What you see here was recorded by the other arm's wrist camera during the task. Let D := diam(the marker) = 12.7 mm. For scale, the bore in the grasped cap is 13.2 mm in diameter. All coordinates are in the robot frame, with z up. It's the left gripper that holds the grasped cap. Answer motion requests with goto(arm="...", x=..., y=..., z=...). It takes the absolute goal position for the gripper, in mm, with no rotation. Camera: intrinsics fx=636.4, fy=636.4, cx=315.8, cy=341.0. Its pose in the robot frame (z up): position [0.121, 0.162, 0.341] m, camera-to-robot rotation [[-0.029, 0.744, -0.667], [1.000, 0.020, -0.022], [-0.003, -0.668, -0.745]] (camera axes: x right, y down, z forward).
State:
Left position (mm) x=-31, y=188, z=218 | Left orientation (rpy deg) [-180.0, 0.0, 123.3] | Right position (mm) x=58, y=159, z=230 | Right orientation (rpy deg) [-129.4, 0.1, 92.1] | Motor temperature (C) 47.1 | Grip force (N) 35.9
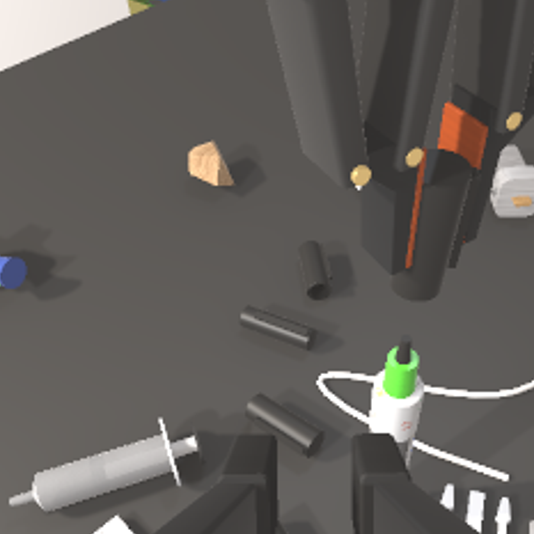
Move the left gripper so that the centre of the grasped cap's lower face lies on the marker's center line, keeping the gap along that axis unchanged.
goto(arm="left", x=-34, y=188, z=218)
